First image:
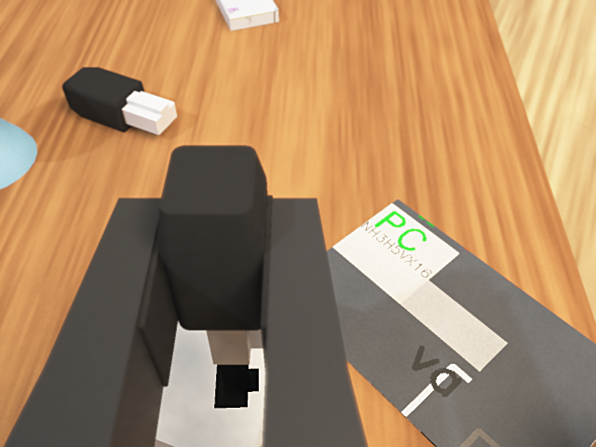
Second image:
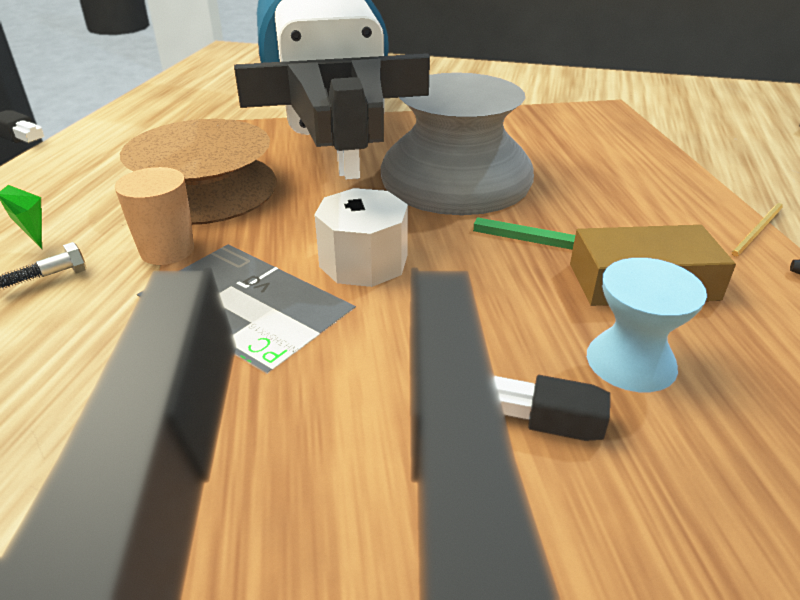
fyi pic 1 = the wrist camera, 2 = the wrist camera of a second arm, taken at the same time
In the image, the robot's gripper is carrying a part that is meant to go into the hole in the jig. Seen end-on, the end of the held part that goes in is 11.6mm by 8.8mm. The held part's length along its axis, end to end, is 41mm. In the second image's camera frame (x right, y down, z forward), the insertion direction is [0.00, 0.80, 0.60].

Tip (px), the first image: [234, 337]
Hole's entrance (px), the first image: [232, 380]
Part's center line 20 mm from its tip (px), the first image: [224, 272]
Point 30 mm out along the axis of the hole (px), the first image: [216, 303]
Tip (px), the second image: [351, 172]
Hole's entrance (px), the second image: [356, 204]
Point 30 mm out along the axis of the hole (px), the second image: [353, 144]
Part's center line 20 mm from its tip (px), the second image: [349, 131]
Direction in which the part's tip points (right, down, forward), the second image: [-0.01, 0.77, 0.63]
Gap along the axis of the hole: 17 mm
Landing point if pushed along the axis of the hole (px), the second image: [352, 206]
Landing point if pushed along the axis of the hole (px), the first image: [241, 377]
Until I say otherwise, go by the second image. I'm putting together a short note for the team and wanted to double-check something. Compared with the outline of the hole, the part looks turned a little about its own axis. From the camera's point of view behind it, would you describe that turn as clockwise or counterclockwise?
Clockwise
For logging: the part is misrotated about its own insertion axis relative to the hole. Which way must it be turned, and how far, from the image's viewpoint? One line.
counterclockwise 2 degrees
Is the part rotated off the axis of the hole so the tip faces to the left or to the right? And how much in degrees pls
0 deg
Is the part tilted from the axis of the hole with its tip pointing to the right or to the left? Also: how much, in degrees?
0 deg
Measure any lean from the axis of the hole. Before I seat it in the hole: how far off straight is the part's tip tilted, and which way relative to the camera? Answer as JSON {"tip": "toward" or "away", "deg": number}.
{"tip": "away", "deg": 2}
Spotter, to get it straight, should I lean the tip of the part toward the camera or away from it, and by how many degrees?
Toward the camera, 2°
